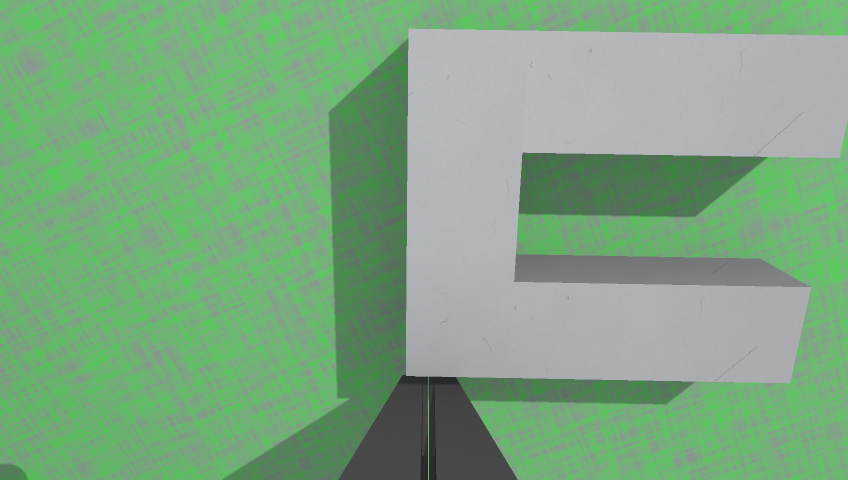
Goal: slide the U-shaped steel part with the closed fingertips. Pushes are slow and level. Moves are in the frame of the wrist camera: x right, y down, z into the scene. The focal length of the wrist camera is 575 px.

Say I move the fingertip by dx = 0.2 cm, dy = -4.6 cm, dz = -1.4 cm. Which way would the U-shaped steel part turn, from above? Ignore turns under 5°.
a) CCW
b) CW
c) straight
b

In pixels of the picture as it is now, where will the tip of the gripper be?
(436, 205)

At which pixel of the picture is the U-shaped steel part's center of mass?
(582, 209)

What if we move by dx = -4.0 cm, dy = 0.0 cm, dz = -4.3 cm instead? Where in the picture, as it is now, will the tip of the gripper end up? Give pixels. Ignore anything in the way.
(204, 456)

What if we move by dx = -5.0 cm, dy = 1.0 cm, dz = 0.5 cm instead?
(235, 426)

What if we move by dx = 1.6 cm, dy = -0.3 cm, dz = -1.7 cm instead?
(503, 397)
